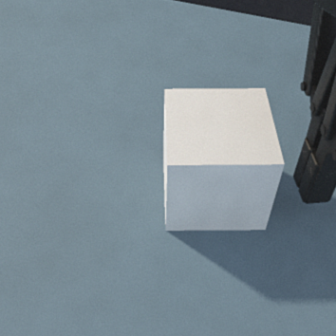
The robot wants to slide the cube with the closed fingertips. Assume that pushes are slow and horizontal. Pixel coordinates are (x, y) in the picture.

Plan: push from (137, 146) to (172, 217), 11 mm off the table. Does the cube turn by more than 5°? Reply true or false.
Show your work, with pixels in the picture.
In the picture, it goes mostly down.
The center of mass is at (215, 159). Projected to the push's height, it's at (212, 177).
The push's line passes left of the center of mass.
Pushing down, left of the center of mass, turns it counterclockwise.
Answer: true
